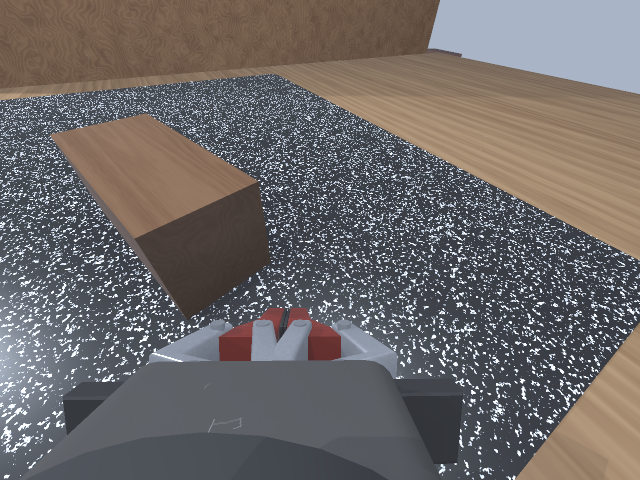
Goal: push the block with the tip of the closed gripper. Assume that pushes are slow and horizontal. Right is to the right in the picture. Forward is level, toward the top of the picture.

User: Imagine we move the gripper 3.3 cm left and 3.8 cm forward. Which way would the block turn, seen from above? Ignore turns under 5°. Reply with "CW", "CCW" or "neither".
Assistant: neither

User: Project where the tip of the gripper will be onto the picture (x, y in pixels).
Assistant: (231, 264)

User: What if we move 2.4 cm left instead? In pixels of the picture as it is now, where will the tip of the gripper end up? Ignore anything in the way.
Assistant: (231, 332)
